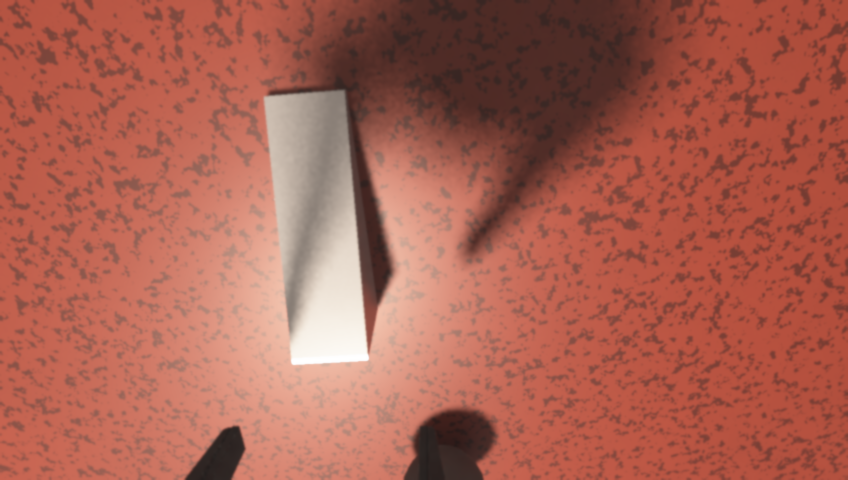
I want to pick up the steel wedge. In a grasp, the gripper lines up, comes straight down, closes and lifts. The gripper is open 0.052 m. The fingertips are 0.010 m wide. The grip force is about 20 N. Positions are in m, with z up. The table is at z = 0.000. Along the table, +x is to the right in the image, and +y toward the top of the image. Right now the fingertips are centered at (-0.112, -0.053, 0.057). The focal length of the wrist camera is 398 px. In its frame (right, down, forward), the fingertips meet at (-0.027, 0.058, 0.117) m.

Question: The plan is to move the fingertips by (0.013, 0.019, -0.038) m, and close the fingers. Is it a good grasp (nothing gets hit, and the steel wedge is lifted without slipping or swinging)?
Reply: No.
